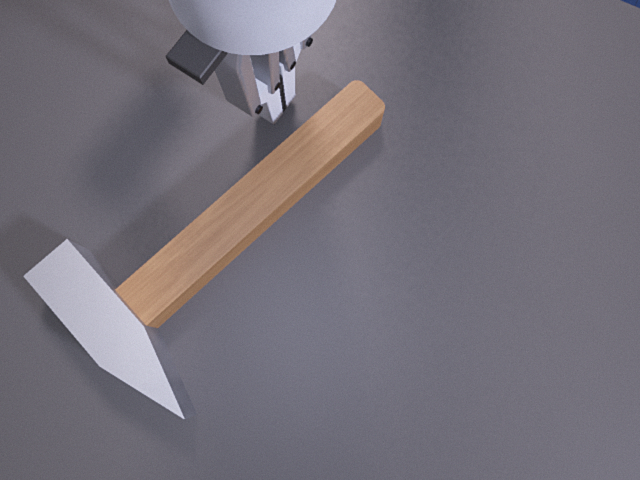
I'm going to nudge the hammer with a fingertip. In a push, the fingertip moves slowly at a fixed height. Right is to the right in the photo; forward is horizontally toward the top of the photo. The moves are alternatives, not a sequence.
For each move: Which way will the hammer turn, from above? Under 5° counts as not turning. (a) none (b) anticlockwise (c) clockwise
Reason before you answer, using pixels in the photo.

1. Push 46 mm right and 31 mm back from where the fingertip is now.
Center of mass: (124, 309)
Path: (275, 104) to (356, 155)
Looking along the push, its line passes 138 mm left of the center of mass.
Pushing on the left turns it clockwise.
Answer: c

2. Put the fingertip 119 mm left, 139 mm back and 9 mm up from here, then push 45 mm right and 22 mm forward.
Center of mass: (124, 309)
Path: (29, 355) to (122, 311)
Looking along the push, its line passes 1 mm right of the center of mass.
That leaves almost no lever to turn it.
Answer: a
